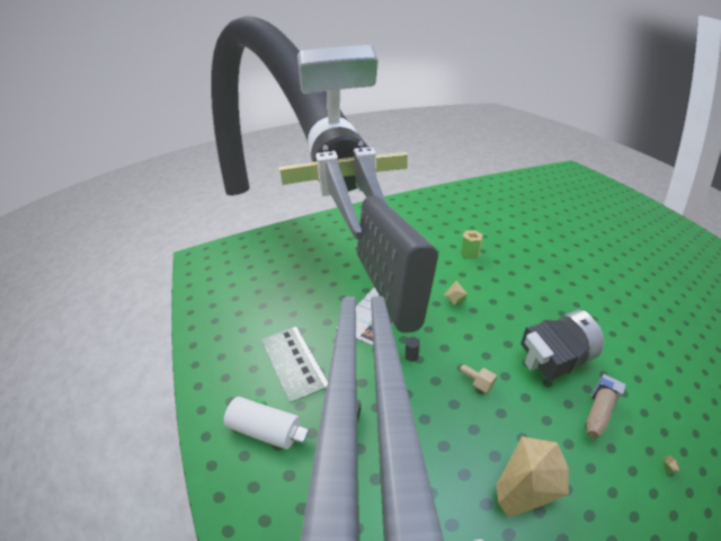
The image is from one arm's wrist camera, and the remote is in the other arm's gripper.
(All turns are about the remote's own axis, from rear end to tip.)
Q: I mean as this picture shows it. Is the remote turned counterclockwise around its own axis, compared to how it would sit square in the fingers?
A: no
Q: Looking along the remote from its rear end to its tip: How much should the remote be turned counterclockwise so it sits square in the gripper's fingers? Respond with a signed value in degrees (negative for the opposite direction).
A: -12
